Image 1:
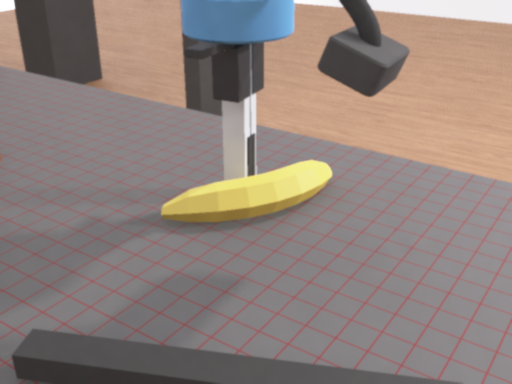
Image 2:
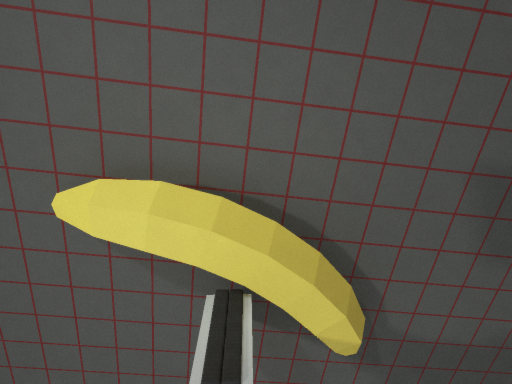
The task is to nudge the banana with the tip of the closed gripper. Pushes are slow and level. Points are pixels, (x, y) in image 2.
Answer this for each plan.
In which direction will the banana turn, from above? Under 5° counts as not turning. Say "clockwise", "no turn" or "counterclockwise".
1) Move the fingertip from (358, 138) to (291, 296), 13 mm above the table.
clockwise
